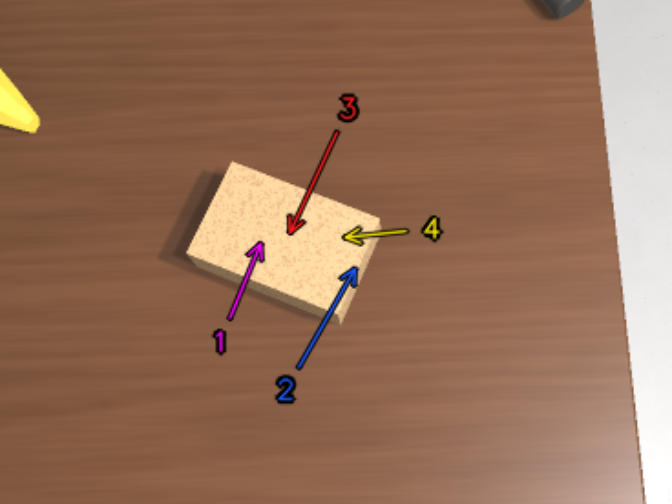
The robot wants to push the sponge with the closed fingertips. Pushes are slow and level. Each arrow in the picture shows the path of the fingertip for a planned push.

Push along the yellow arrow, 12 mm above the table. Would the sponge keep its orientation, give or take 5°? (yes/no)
yes
